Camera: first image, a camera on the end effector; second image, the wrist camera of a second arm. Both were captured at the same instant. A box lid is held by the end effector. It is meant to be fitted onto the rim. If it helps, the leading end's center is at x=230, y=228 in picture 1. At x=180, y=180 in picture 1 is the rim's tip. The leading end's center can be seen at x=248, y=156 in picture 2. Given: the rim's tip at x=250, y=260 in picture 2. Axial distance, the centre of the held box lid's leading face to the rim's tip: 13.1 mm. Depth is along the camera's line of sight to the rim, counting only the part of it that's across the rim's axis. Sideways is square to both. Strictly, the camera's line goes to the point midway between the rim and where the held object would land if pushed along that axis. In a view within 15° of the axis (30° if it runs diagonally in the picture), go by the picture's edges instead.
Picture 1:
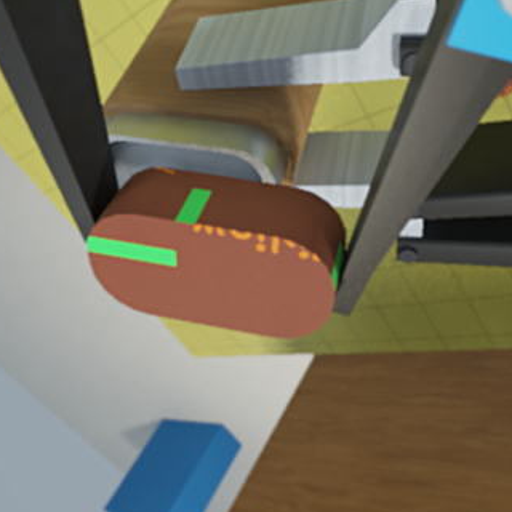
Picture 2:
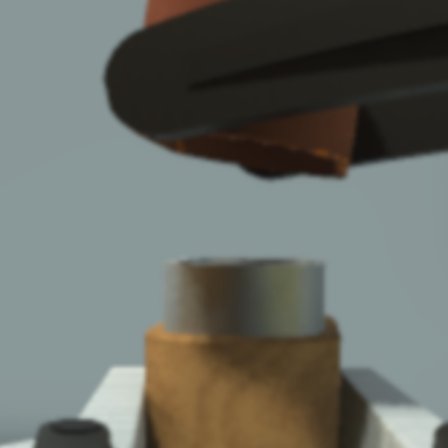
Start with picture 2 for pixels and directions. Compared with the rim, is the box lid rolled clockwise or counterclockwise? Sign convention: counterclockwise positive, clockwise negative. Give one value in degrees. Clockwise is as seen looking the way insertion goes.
-2
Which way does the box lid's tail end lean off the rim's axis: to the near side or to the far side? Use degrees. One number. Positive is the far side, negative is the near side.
-1
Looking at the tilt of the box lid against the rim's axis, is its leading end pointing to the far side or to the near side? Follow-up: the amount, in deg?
Far side, 1°
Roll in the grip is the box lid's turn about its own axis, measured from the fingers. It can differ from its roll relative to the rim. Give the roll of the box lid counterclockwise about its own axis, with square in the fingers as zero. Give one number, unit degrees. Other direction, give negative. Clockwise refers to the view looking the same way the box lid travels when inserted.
7
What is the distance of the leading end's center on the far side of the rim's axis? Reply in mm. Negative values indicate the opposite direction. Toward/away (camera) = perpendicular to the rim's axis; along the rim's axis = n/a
-15
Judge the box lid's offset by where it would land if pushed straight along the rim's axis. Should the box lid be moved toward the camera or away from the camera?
away from the camera
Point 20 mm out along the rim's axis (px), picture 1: x=150, y=244
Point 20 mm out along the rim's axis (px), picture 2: x=251, y=115
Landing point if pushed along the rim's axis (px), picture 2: x=247, y=263
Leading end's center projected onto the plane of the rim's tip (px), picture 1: x=245, y=187
